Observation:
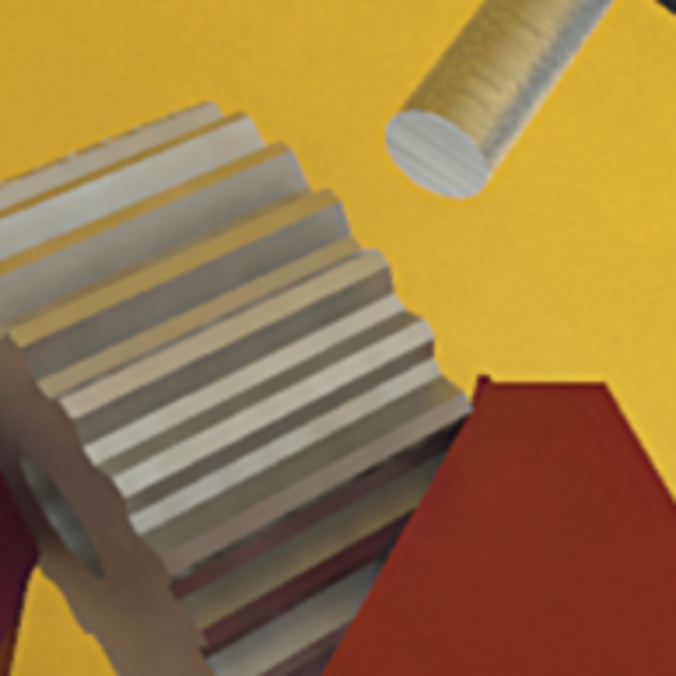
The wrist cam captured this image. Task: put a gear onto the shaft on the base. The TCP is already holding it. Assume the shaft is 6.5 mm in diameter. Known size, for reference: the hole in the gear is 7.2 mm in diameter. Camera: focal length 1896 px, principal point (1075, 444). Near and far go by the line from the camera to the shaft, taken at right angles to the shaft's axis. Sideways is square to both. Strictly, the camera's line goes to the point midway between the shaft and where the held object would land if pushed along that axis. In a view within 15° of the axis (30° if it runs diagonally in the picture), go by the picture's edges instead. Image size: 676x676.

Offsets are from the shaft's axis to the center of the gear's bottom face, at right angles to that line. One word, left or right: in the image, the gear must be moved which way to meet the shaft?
left

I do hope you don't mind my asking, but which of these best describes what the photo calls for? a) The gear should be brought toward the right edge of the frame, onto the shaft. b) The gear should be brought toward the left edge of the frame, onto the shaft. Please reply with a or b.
b

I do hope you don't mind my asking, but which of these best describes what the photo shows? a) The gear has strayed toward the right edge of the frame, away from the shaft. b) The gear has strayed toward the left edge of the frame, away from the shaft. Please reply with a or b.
a

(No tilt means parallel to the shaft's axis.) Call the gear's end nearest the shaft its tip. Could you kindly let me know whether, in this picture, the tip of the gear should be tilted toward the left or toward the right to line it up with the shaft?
The tip should be tilted toward the left.

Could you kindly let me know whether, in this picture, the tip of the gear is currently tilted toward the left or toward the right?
The tip is tilted toward the right.
